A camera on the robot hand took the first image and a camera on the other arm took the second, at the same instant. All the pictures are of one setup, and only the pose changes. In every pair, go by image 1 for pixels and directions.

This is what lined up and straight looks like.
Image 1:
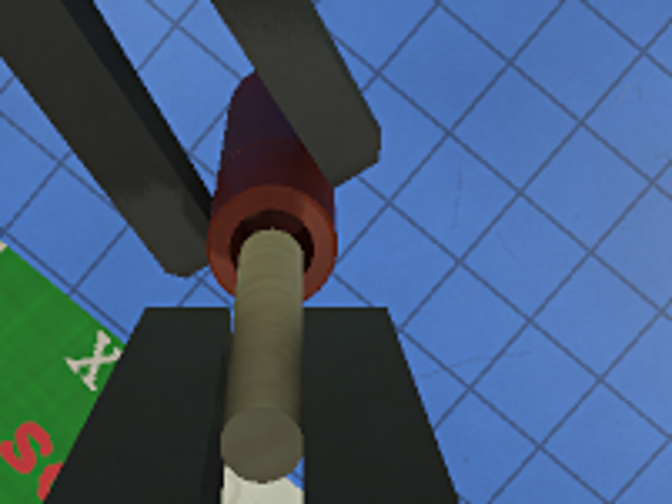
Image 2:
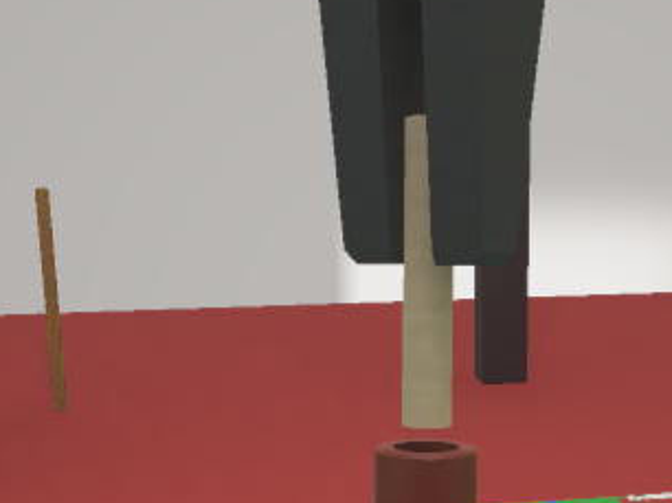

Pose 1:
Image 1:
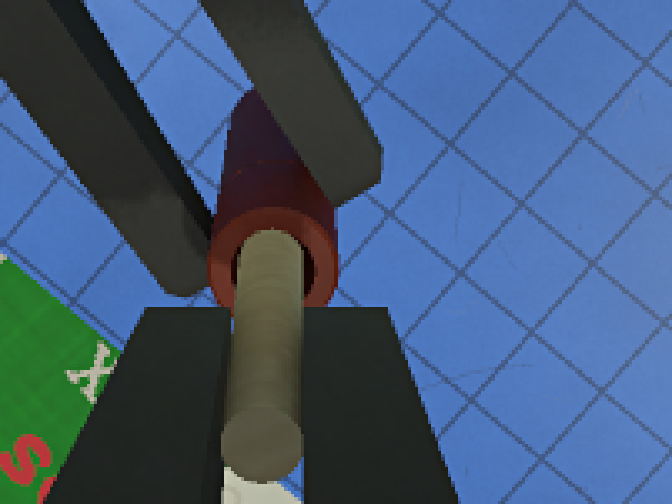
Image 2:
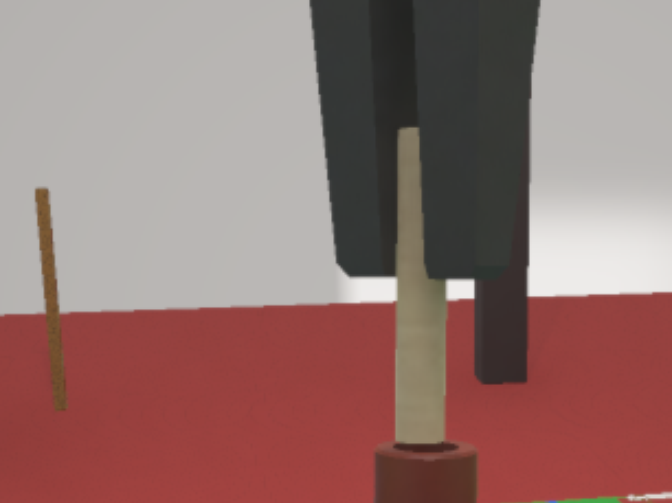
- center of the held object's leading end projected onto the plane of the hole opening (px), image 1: (271, 255)
